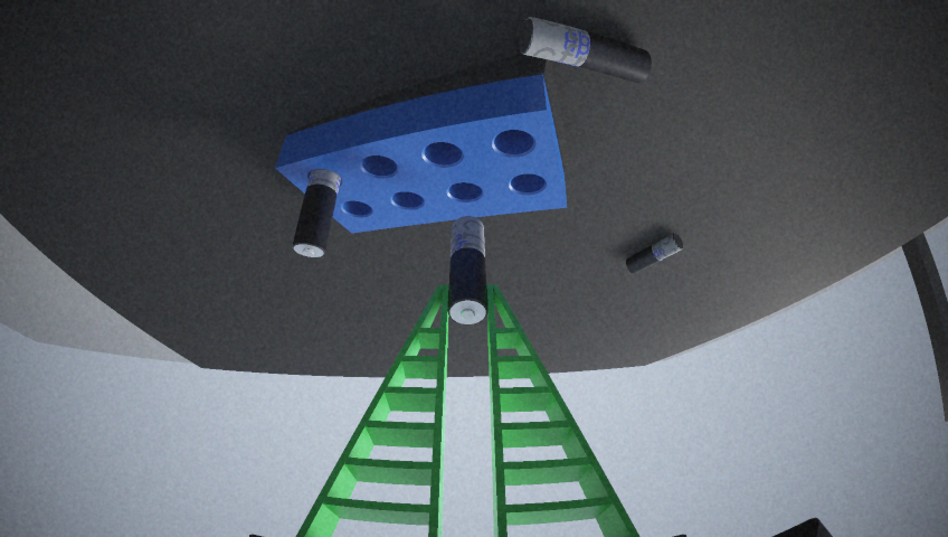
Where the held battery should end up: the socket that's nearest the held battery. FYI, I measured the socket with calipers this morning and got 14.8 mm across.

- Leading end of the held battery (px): [467, 228]
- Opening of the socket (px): [465, 192]
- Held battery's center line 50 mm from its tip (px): [467, 312]
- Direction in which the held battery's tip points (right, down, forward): [0.00, -0.67, 0.74]
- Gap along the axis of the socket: 14 mm
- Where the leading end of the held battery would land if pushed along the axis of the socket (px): [469, 201]
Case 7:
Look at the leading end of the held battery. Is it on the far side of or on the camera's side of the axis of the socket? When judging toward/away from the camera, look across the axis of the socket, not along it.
Far side
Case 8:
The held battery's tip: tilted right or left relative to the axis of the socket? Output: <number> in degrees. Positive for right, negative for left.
-1
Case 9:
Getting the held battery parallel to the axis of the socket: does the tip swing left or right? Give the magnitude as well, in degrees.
Right, 1 degree
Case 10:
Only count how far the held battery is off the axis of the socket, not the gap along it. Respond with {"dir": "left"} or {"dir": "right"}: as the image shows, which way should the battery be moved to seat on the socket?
{"dir": "left"}
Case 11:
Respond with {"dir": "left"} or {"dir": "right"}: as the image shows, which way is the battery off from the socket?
{"dir": "right"}
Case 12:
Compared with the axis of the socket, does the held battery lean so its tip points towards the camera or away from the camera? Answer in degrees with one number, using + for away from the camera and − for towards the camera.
26
